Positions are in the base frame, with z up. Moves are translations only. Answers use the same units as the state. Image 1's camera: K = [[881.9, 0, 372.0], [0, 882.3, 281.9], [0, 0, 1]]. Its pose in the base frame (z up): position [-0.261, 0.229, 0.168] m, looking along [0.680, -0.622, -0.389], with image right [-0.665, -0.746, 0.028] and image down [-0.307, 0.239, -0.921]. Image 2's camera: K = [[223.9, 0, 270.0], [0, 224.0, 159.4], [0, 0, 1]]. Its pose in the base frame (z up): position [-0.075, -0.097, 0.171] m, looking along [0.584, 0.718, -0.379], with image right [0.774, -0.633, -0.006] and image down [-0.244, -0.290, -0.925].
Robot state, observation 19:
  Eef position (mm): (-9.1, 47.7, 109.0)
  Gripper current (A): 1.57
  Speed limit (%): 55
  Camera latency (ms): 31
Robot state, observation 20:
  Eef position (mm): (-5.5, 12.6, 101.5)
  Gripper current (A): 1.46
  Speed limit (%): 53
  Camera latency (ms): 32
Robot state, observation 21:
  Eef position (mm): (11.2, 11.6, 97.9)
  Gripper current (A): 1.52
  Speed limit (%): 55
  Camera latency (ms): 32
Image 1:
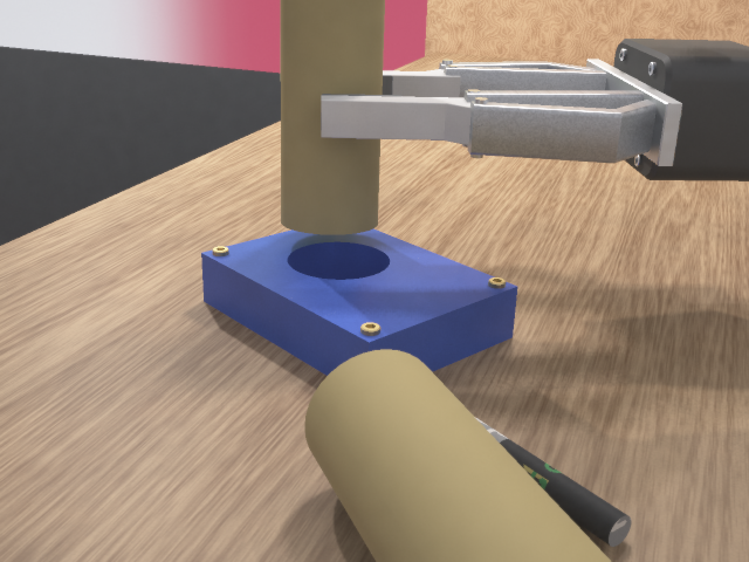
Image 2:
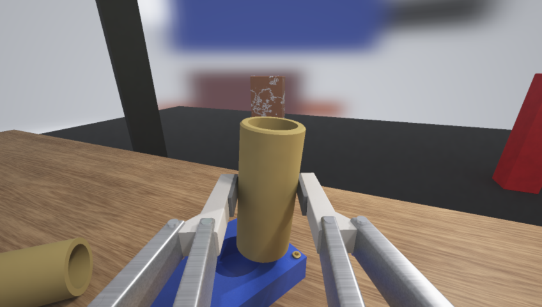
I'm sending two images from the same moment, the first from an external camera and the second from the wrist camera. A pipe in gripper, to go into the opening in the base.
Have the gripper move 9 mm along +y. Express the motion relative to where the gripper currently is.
(0.0, 9.0, 0.0)

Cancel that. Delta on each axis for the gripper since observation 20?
(16.7, -1.0, -3.6)

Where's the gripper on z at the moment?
97.9

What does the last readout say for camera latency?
32 ms
